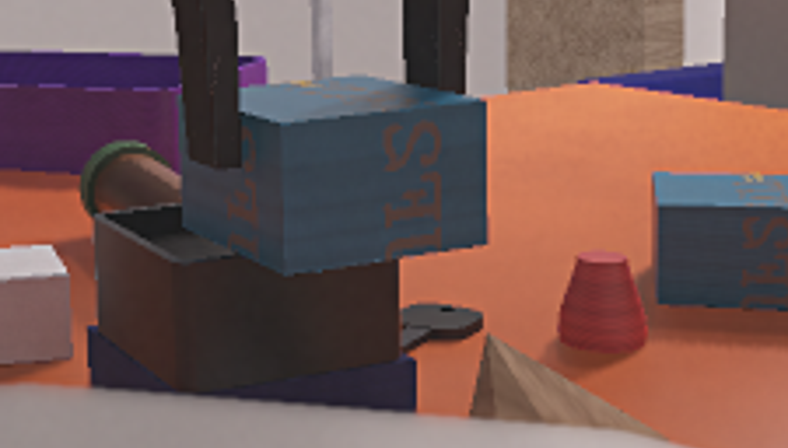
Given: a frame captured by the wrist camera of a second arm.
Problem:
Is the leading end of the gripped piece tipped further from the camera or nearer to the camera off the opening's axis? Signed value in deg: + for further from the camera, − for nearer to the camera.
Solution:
0
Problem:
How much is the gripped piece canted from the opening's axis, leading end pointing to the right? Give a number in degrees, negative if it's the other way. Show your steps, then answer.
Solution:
Leading end at [328, 236]
20 mm back along its center line: [325, 134]
If it were straight, that would be at [325, 134]
The difference has a component of 0.0 px to the left
At about 5.33 px/mm, that's 0.0 / 5.33 = 0.0 mm
Its back end leans asin(0.0 / 20) = 0° that way
=> 0
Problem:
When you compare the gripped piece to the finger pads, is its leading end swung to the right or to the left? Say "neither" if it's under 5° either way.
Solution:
neither
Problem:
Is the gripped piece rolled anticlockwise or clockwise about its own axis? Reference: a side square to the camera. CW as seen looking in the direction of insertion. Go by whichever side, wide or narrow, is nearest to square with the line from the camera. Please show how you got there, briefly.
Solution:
Across its leading end, its midline runs from [230, 250] to [422, 222]
Square to the camera, that would run from [218, 236] to [441, 235]
So it's rolled about 30° anticlockwise
=> anticlockwise
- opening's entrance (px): [238, 223]
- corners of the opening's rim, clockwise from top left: [100, 214], [284, 191], [390, 233], [183, 261]
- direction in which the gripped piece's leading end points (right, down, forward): [0.05, 0.99, 0.14]
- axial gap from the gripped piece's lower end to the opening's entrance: 1.0 mm
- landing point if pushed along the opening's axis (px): [328, 241]
